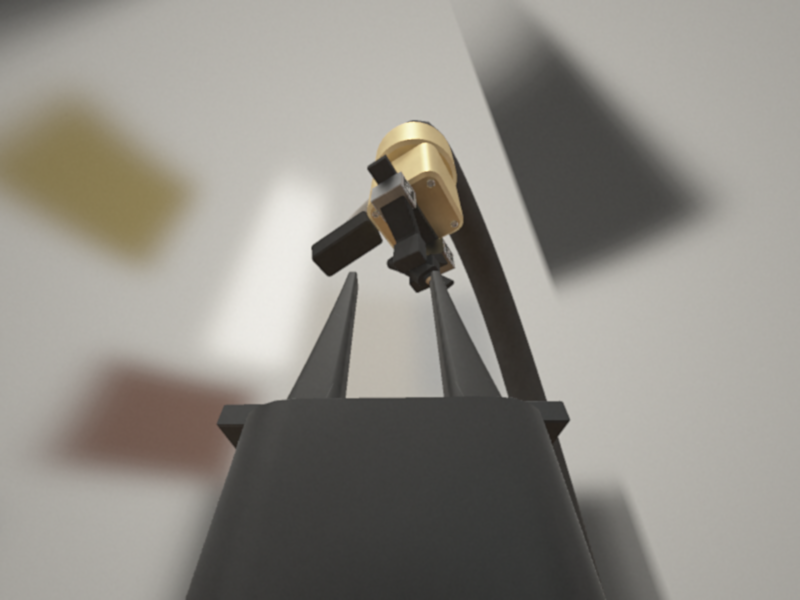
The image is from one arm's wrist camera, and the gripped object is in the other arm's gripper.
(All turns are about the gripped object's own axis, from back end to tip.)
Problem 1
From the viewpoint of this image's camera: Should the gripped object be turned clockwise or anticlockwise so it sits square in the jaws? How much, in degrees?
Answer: 13.0 deg anticlockwise
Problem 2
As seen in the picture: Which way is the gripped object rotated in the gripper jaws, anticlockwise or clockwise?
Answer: clockwise
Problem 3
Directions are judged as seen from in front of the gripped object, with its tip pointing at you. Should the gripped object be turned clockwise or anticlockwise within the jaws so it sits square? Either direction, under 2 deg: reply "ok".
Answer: anticlockwise
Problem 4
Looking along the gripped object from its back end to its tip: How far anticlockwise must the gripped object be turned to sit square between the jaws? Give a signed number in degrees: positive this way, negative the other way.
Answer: -13.0
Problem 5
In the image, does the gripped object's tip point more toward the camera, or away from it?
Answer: toward
